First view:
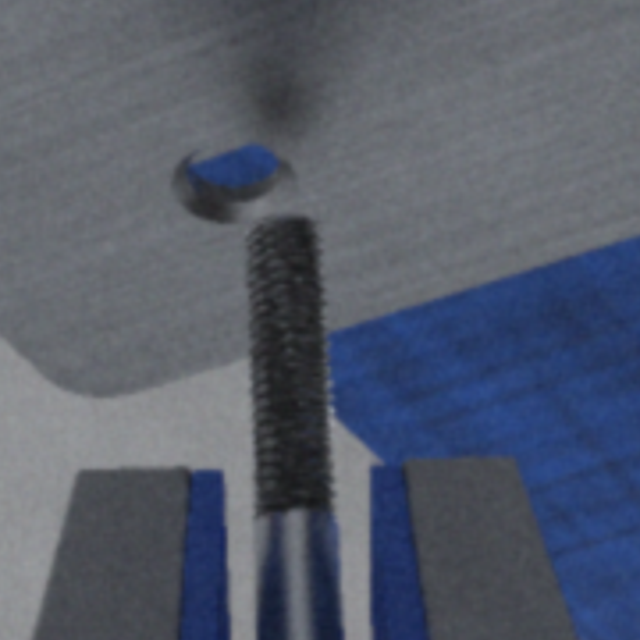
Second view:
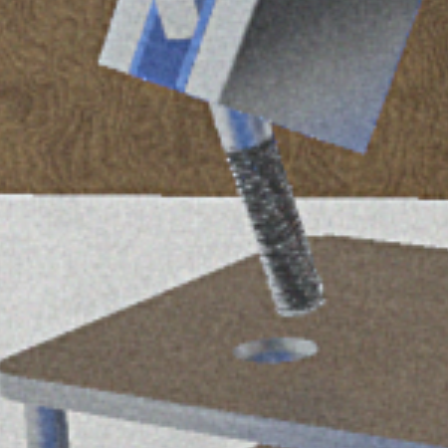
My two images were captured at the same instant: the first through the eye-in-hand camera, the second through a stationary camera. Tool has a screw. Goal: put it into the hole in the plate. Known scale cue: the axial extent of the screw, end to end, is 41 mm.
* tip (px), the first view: (284, 228)
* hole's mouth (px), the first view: (234, 184)
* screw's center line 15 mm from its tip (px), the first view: (292, 428)
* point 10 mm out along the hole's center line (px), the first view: (234, 288)
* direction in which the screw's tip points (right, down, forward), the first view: [-0.03, -0.84, 0.54]
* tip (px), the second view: (301, 304)
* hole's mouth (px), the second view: (275, 350)
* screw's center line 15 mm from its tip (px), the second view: (264, 188)
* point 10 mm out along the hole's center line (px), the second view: (270, 266)
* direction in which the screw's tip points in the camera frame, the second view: [0.30, 0.90, 0.31]
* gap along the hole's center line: 5.9 mm
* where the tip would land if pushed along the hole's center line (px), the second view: (304, 354)
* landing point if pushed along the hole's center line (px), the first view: (282, 168)
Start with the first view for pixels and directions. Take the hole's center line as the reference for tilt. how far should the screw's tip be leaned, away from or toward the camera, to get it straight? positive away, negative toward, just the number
+16°
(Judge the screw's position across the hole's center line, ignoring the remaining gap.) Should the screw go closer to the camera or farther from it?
Farther
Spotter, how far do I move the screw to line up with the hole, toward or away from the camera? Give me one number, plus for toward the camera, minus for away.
-1.8 mm
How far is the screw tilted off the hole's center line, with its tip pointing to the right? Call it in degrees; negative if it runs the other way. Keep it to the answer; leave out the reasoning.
-1
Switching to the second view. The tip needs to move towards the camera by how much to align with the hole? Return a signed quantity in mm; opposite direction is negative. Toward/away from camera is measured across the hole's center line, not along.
-2.5
